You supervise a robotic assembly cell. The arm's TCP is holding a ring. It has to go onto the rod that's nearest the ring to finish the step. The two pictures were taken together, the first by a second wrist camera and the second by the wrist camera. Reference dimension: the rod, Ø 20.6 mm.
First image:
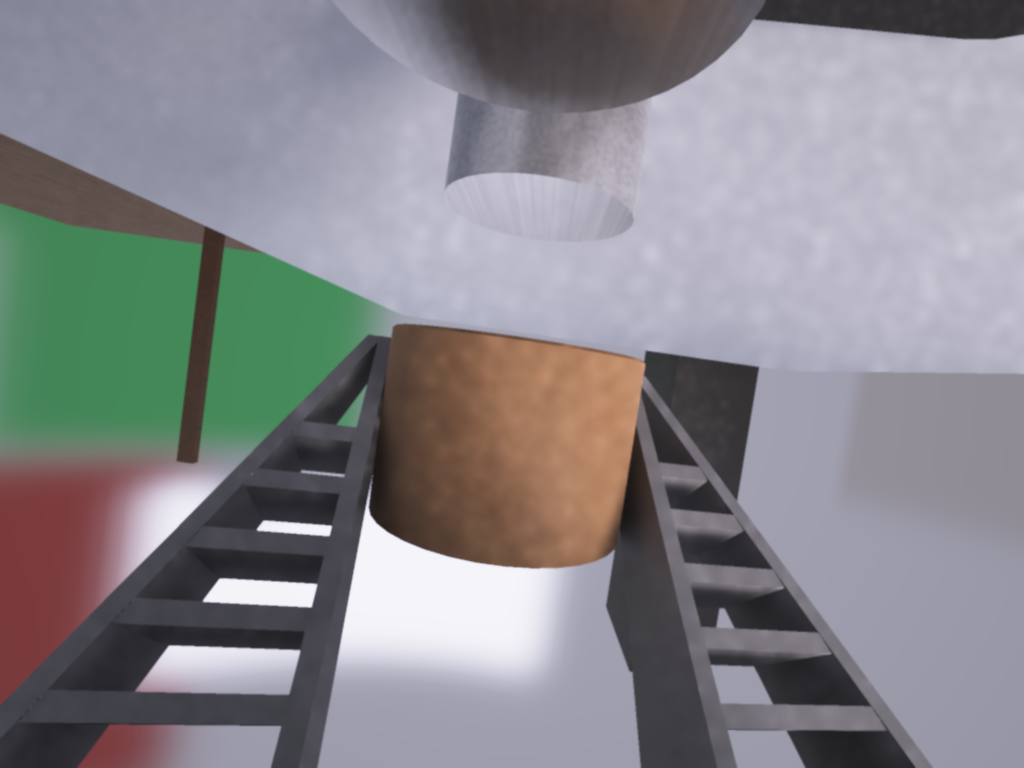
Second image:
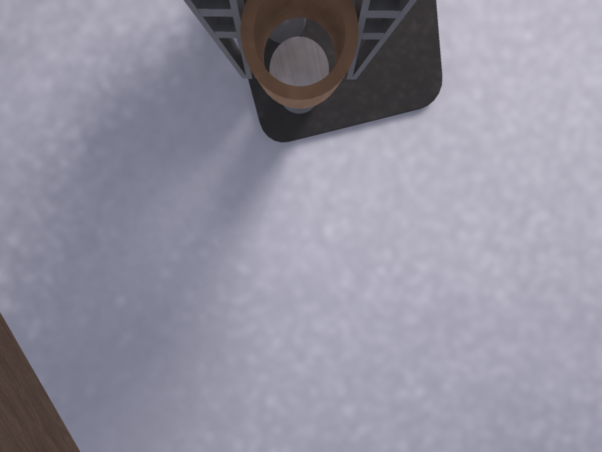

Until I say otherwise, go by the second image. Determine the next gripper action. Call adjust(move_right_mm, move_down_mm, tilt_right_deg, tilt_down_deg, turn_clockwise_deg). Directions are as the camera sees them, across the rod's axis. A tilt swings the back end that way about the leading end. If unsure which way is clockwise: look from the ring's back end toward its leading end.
adjust(0.0, 0.0, 0, 0, 0)
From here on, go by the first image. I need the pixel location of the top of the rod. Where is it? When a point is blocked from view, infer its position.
x=537, y=213
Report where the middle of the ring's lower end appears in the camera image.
x=519, y=344
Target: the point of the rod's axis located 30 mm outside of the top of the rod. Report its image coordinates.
x=498, y=482
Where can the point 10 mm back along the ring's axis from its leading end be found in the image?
x=506, y=433
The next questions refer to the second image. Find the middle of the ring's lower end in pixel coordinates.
x=299, y=59
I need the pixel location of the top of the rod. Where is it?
x=299, y=70
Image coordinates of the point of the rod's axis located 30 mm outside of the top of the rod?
x=299, y=40
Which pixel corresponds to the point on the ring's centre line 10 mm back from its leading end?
x=299, y=48
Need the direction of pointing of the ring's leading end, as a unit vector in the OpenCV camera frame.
[-0.01, -0.29, 0.96]
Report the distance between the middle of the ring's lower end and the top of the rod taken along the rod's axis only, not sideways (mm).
14.4
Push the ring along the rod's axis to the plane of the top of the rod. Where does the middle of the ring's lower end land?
x=299, y=70
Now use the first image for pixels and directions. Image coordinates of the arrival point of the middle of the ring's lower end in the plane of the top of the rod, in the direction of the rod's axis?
x=538, y=213
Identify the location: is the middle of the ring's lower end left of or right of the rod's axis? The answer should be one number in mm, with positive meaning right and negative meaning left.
0.0
